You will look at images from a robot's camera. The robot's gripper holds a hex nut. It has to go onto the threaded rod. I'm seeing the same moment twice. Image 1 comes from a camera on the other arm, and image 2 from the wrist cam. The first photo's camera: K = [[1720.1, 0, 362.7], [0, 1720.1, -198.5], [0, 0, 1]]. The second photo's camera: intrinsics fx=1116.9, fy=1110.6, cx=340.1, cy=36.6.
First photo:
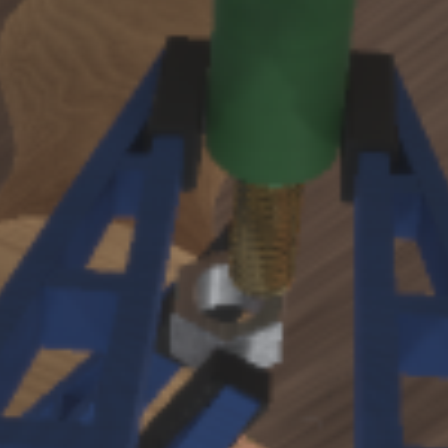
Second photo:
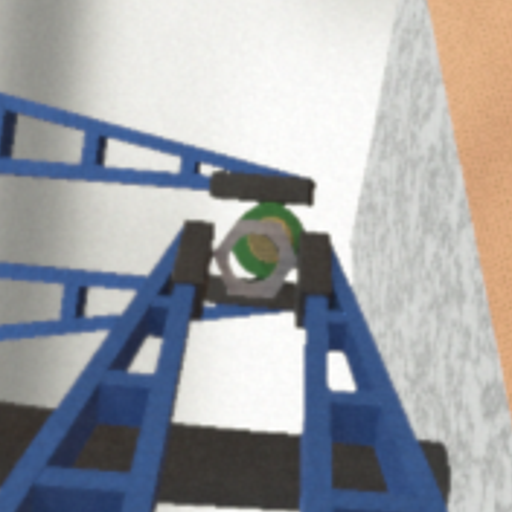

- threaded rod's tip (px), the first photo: [261, 275]
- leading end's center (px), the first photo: [229, 293]
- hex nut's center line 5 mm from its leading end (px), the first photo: [227, 322]
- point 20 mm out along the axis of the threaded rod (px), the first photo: [251, 393]
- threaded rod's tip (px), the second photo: [270, 239]
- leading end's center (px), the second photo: [253, 257]
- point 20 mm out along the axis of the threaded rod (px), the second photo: [272, 238]
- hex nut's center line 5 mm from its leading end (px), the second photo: [254, 258]
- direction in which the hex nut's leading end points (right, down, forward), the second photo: [-0.13, 0.19, 0.97]
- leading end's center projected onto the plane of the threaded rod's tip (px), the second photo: [253, 257]
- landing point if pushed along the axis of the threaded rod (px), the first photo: [229, 290]

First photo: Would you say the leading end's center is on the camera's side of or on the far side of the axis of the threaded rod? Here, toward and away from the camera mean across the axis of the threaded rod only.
camera's side

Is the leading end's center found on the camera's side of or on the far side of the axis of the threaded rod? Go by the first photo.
camera's side

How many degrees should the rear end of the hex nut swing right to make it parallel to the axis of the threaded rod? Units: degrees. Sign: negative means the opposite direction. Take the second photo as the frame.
-3
